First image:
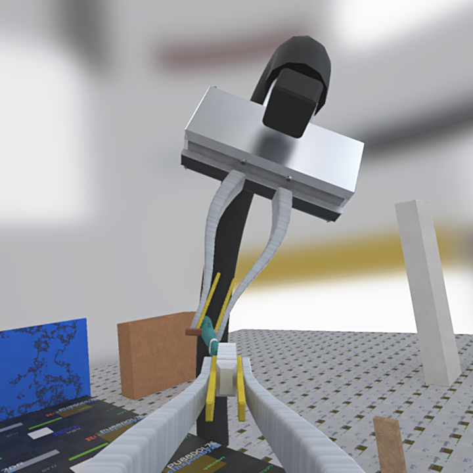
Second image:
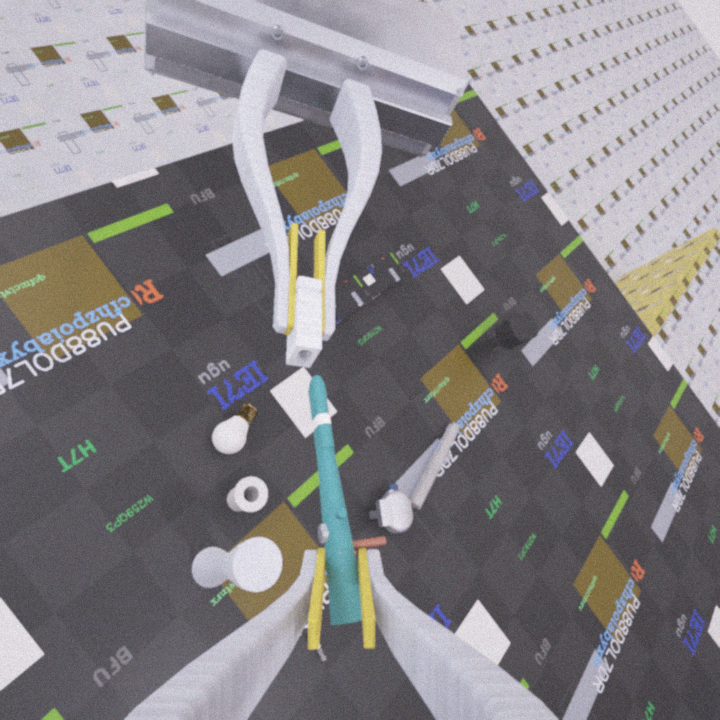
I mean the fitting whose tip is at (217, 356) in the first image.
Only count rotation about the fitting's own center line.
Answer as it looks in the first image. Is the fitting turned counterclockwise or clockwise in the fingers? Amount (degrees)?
Counterclockwise, 16.8°
